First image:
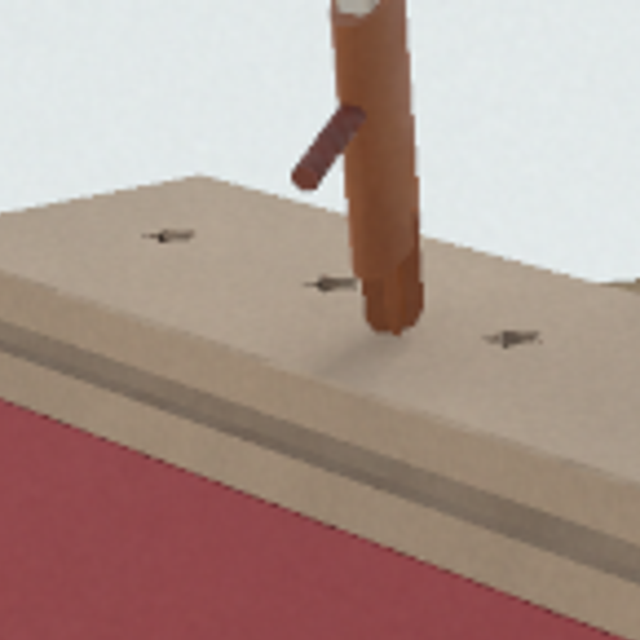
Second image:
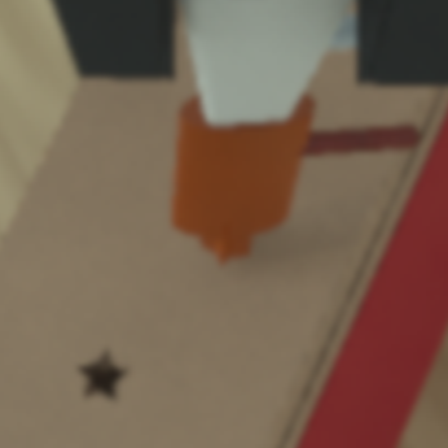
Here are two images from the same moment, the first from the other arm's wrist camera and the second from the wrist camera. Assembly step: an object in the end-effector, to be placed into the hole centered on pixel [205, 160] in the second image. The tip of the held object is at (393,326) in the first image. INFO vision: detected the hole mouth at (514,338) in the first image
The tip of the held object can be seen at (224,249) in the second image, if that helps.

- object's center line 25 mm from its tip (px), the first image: (369,22)
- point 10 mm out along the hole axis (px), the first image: (508,207)
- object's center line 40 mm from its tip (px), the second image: (261,17)
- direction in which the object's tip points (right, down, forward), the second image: [-0.02, 0.41, 0.91]
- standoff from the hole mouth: 1 mm
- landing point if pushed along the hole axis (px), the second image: (226,251)
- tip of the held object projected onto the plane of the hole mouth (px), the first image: (393,333)

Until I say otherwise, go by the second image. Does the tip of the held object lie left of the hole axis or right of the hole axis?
right

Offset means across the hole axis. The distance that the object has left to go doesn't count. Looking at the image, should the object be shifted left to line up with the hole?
Yes

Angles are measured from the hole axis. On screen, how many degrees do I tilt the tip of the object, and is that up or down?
7°, up

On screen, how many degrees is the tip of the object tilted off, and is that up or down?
7°, down

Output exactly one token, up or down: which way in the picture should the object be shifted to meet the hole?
up

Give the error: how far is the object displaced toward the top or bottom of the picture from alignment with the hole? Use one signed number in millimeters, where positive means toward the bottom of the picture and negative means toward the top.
+9 mm
